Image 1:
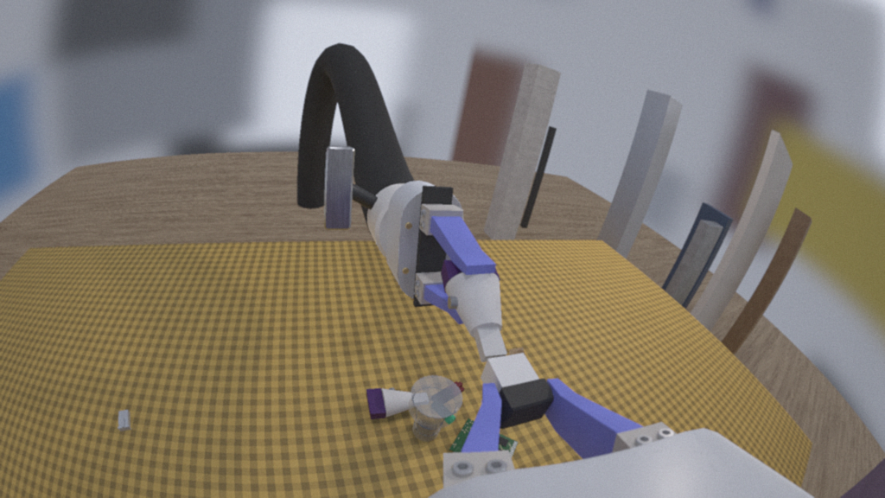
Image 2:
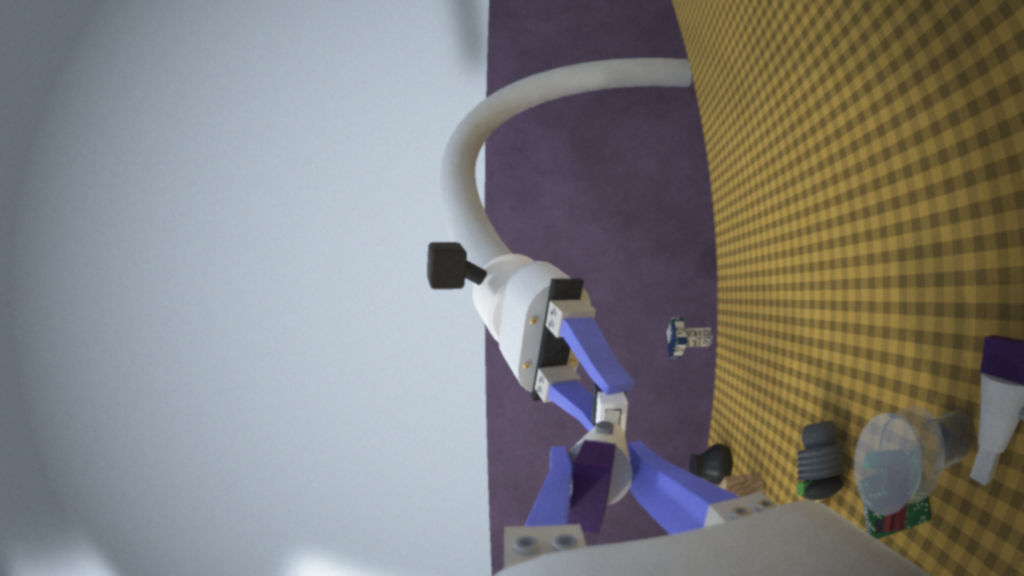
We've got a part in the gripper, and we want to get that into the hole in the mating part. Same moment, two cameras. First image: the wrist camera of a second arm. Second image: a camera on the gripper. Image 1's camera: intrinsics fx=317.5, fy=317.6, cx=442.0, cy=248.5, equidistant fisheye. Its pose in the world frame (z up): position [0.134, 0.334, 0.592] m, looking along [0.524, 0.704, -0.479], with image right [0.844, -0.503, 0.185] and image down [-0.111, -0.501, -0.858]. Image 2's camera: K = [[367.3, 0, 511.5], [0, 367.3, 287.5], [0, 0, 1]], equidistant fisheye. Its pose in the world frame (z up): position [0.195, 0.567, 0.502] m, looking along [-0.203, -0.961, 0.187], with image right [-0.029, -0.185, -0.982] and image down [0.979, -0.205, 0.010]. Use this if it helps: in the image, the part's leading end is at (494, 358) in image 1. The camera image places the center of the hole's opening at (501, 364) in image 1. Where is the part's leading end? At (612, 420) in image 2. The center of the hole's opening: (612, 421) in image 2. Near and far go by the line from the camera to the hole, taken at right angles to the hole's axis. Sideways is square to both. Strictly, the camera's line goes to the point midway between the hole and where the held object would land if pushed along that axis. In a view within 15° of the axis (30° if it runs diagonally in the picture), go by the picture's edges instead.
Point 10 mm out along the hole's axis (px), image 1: (493, 349)
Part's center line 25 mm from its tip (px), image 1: (481, 315)
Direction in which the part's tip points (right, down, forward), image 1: [0.16, 0.67, -0.73]
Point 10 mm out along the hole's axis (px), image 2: (614, 429)
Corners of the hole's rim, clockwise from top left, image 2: (606, 409), (620, 409), (618, 431), (604, 431)
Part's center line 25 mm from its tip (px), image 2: (604, 447)
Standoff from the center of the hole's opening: 4 mm
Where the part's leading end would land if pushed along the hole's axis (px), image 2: (612, 416)
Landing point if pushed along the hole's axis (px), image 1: (497, 364)

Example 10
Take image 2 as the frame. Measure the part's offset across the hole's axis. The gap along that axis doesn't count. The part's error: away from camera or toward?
Toward the camera.

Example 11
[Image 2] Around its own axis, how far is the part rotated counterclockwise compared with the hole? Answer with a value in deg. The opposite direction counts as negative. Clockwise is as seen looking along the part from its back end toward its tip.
-1

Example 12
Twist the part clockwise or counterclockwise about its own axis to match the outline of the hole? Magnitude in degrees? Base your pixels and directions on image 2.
1 deg counterclockwise

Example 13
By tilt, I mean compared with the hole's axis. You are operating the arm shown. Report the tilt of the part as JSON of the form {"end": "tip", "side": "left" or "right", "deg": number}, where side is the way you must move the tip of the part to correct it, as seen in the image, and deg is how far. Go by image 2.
{"end": "tip", "side": "left", "deg": 13}

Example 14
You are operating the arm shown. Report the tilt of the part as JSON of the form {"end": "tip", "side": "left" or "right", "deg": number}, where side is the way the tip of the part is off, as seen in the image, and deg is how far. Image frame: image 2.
{"end": "tip", "side": "right", "deg": 13}

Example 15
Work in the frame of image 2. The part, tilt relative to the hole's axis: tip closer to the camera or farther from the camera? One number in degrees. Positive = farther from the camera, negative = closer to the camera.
-1

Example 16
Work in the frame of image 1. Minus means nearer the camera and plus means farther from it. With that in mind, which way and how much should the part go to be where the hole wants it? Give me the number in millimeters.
+2 mm

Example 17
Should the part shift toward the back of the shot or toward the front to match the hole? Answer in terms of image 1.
Toward the back
